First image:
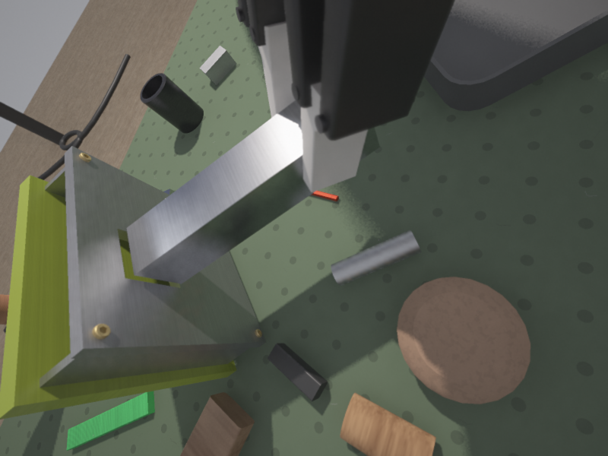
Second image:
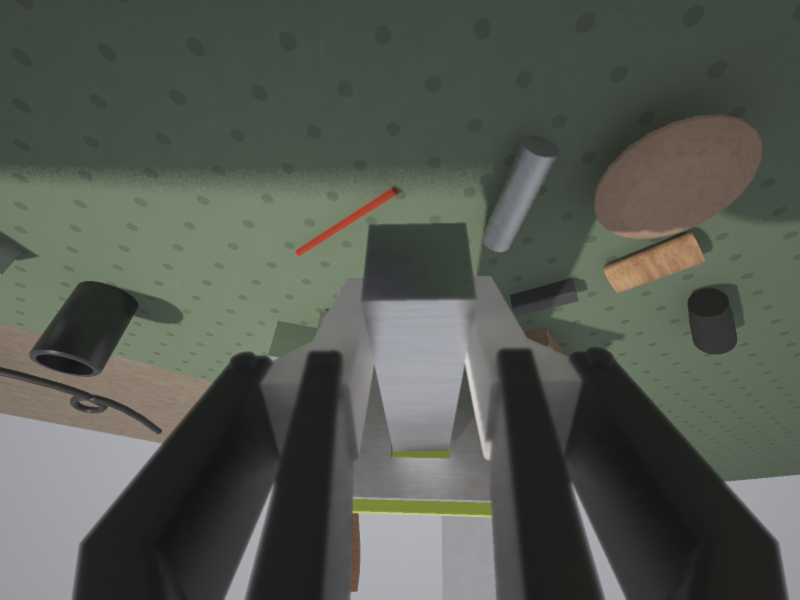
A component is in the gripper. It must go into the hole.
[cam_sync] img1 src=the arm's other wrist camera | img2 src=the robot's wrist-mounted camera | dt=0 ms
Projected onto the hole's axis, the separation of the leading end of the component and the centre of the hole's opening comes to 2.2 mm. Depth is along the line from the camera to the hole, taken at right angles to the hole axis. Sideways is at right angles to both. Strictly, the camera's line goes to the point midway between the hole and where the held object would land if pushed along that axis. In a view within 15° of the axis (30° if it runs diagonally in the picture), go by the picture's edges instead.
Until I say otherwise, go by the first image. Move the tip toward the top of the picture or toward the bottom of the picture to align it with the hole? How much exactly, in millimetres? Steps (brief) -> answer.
Tip at (155, 257), hole at (150, 259)
Gap along the axis ≈ 2.2 mm
Pushed straight in, it lands at (151, 259)
Its miss has a component of 1.5 px toward the bottom of the picture
Scale that way ≈ 2.17 px/mm
Offset = 1.5 / 2.17 = 0.7 mm
Answer: Up, 0.7 mm

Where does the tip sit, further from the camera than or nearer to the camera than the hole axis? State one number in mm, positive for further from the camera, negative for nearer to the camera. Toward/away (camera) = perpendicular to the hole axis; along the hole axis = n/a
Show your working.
The first image: tip at (155, 257), hole at (150, 259)
The second image: tip at (420, 424), hole at (420, 427)
Let g be the gap along the axis, d the offset away from the first image's camera, and s the offset downward in the first image
s ≈ 0.7 mm
In the first image it looks 2.2 mm out along the axis: 0.82 g + 0.58 d = 2.2
In the second image it looks 1.6 mm out along the axis: 0.29 g + 0.8 d + 0.52 s = 1.6
Solving: g = 2.1 mm, d = 0.8 mm
Answer: +0.8

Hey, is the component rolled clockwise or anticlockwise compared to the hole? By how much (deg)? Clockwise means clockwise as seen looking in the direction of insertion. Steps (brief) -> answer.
Across its tip, its midline runs from (150, 236) to (159, 279)
Matched to the hole, that would run from (151, 236) to (158, 279)
So it's rolled about 2° anticlockwise
Answer: Anticlockwise, 2°
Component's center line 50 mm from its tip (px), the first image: (236, 198)
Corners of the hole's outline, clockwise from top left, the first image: (117, 228), (168, 245), (180, 288), (125, 278)
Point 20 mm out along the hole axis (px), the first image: (179, 234)
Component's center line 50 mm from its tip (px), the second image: (419, 378)
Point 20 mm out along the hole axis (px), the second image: (417, 413)
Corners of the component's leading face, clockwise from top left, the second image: (394, 399), (445, 398), (448, 451), (393, 451)
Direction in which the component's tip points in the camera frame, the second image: [0.03, 0.62, 0.79]
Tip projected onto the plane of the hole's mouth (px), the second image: (420, 425)

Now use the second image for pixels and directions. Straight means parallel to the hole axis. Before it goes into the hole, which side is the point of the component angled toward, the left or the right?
It's angled toward the left.

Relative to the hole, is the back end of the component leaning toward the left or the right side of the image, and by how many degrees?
Toward the right side, 4 degrees
